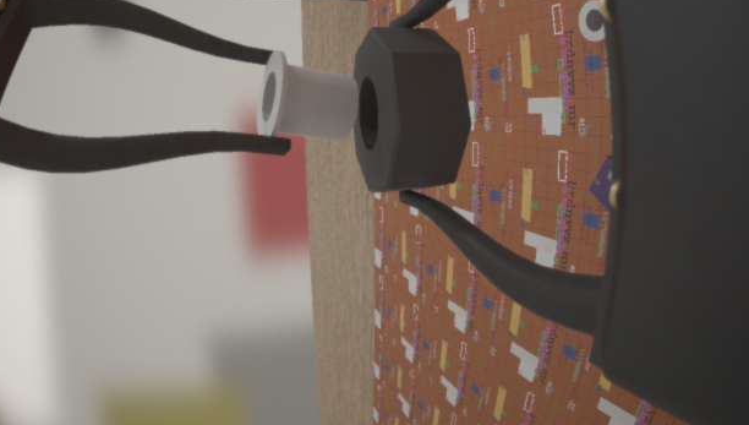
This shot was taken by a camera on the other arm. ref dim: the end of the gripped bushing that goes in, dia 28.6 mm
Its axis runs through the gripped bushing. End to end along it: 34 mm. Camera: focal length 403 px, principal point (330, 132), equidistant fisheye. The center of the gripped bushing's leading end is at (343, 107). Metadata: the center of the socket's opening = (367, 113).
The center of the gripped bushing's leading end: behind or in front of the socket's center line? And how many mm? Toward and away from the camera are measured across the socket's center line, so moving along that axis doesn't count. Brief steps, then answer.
Leading end at (343, 107), socket at (367, 113)
Gap along the axis ≈ 10.0 mm
Pushed straight in, it lands at (365, 107)
Its miss has a component of 1.7 px away from the viewer
Scale that way ≈ 0.58 px/mm
Offset = 1.7 / 0.58 = 2.9 mm
Answer: 2.9 mm behind
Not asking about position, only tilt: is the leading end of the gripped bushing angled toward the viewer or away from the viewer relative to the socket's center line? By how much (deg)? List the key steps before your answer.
If it were straight, the gripped bushing would be seen about 78° from end-on
It's seen about 66° from end-on
Its back end leans 78 - 66 = 12° toward the viewer, so its leading end points away from the viewer
Answer: 12° away
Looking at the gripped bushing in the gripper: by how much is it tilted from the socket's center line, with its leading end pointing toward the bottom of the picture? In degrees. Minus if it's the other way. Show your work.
Leading end at (343, 107)
30 mm back along its center line: (277, 97)
If it were straight, that would be at (274, 110)
The difference has a component of 12.4 px toward the top of the picture
At about 2.39 px/mm, that's 12.4 / 2.39 = 5.2 mm
Its back end leans asin(5.2 / 30) = 10° that way, so its leading end points toward the bottom of the picture
Answer: 10
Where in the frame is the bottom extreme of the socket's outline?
(369, 150)
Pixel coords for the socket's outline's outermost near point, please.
(378, 113)
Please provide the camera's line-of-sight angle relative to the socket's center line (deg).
75
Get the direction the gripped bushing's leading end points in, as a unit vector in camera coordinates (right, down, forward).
[0.92, 0.12, 0.38]
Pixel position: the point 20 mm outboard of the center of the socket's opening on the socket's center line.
(322, 115)
